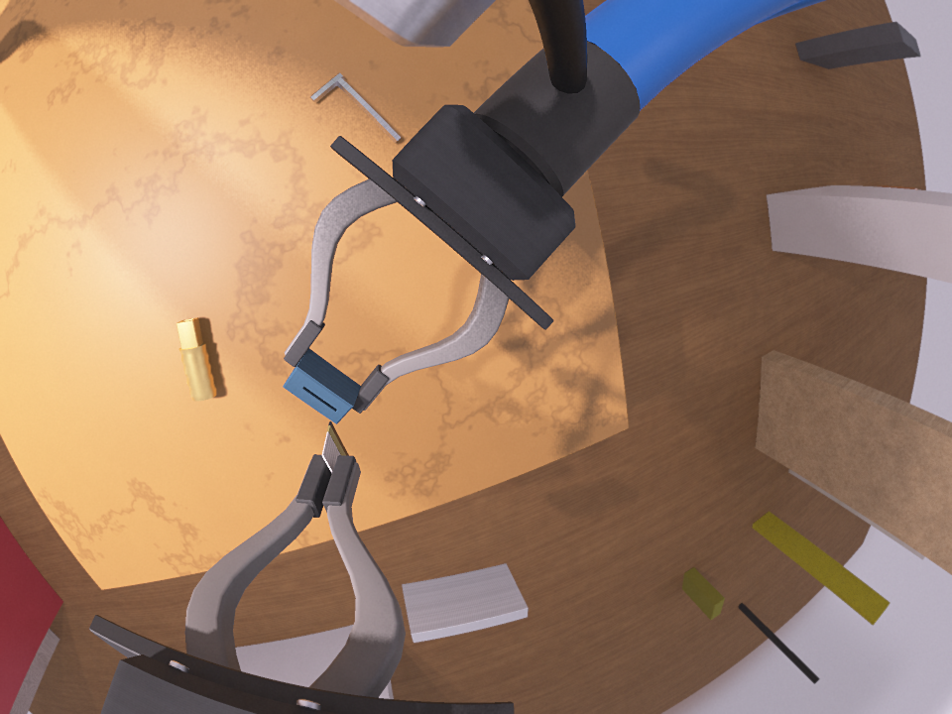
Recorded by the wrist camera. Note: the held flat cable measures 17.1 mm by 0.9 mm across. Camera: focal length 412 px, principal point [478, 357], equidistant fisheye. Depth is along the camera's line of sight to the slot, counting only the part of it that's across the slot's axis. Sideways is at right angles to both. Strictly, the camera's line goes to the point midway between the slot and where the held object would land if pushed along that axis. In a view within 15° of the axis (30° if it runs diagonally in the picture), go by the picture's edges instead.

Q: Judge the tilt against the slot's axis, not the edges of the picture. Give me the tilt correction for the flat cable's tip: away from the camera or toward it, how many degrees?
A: Toward the camera, 20°
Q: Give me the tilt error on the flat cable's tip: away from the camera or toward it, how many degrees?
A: Away from the camera, 20°
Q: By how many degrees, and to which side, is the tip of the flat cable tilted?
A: 4° to the left
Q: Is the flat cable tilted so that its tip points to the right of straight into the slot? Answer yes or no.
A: no
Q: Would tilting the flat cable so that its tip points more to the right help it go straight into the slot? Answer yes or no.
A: yes
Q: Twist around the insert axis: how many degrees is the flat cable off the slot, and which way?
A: 30°, clockwise
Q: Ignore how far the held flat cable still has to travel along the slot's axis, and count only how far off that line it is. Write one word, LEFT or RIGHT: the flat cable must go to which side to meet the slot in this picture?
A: LEFT
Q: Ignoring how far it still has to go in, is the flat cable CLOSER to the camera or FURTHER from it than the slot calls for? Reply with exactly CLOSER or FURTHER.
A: FURTHER
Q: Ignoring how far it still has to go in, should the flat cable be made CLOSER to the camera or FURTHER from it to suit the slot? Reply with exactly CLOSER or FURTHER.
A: CLOSER
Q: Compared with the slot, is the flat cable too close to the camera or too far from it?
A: Too far
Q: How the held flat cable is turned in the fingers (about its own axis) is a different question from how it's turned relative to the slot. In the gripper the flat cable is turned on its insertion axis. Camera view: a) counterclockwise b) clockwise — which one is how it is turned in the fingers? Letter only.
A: a
